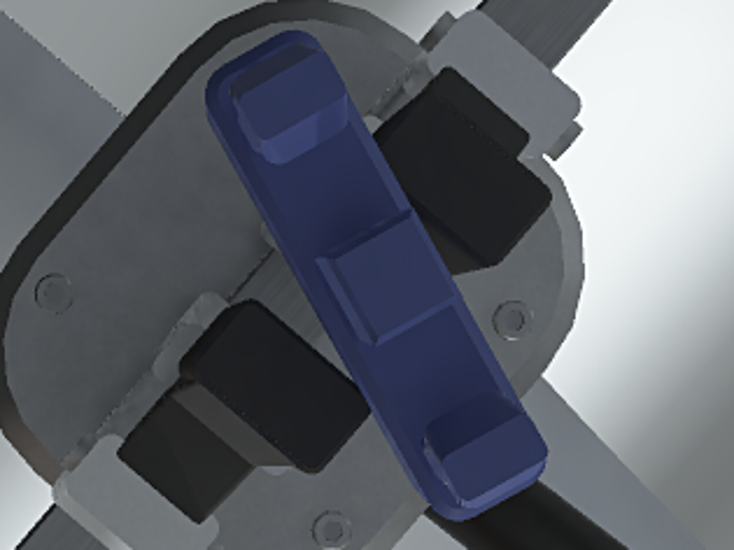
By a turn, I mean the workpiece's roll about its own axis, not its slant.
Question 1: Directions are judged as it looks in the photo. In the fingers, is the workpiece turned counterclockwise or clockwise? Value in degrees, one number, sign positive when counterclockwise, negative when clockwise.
-20

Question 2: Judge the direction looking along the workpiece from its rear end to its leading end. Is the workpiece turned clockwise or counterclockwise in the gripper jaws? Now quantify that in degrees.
Counterclockwise, 20°

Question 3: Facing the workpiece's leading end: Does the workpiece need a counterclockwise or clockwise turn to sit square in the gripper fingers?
Counterclockwise

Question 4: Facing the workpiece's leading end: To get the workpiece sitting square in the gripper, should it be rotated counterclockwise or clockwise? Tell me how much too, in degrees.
Counterclockwise, 20°
